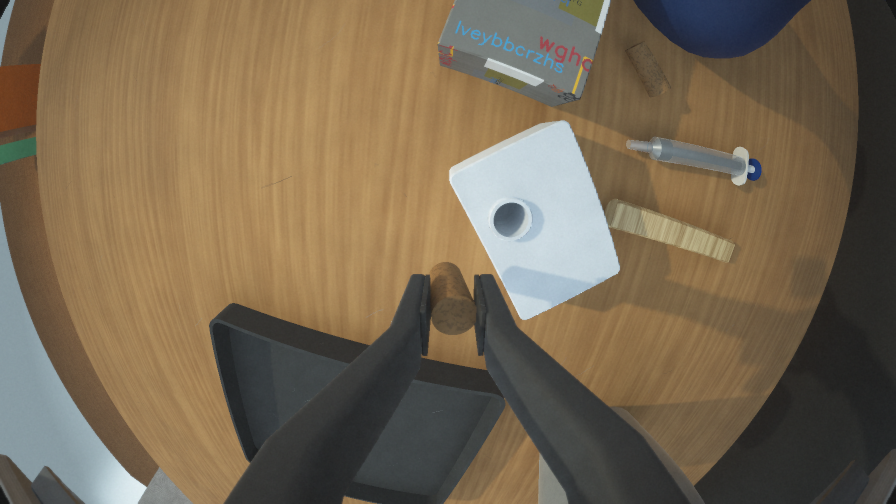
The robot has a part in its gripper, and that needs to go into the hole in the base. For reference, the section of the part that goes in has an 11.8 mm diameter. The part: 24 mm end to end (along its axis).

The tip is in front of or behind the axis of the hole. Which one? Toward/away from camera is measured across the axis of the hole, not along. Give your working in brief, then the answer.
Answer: Tip at [445, 277], hole at [511, 220]
Gap along the axis ≈ 10.0 mm
Pushed straight in, it lands at [445, 265]
Its miss has a component of 26.5 px away from the viewer
Scale that way ≈ 2.65 px/mm
Offset = 26.5 / 2.65 = 10.0 mm
Answer: behind
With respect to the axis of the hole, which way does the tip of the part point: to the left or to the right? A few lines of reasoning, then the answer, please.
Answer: Tip at [445, 277]
20 mm back along its center line: [452, 307]
If it were straight, that would be at [444, 307]
The difference has a component of 7.6 px to the right
At about 3.56 px/mm, that's 7.6 / 3.56 = 2.1 mm
Its tail end leans asin(2.1 / 20) = 6° that way, so its tip points to the left
Answer: left
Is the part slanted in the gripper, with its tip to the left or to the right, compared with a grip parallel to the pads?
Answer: left
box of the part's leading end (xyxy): [428, 262, 461, 291]
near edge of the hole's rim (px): [507, 203]
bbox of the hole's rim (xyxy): [493, 202, 528, 237]
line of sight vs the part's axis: 26°
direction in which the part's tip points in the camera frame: [-0.11, -0.35, 0.93]
